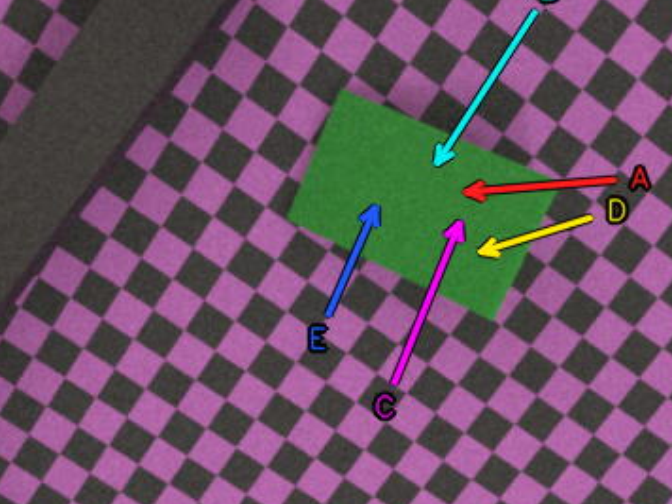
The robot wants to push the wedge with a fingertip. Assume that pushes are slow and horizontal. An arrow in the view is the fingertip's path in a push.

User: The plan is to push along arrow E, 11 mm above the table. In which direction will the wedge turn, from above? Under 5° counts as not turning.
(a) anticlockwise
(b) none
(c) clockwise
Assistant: c

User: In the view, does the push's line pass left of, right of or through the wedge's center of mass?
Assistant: Left of it

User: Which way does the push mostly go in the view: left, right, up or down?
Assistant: up

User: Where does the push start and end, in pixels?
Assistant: From (328, 314) to (375, 208)
